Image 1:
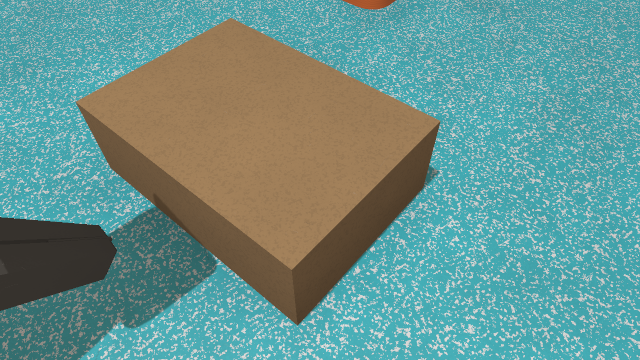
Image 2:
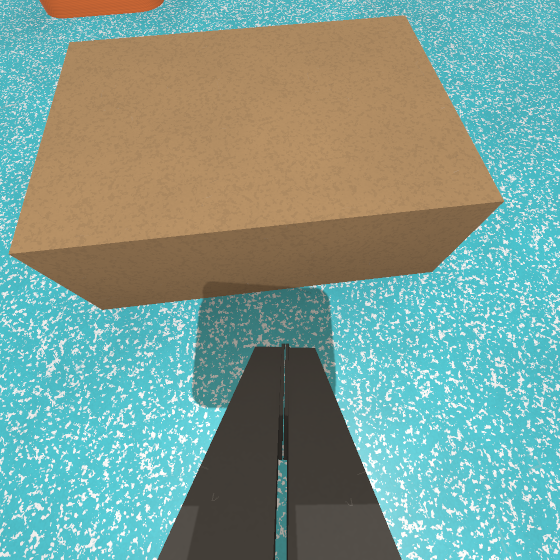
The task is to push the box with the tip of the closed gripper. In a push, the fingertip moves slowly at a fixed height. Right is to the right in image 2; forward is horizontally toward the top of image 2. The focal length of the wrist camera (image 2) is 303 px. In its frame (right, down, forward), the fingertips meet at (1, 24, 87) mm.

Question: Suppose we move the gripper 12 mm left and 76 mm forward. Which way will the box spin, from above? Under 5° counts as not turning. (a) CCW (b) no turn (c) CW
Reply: b

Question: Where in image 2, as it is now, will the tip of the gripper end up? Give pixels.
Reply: (252, 163)

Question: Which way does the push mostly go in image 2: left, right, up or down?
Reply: up
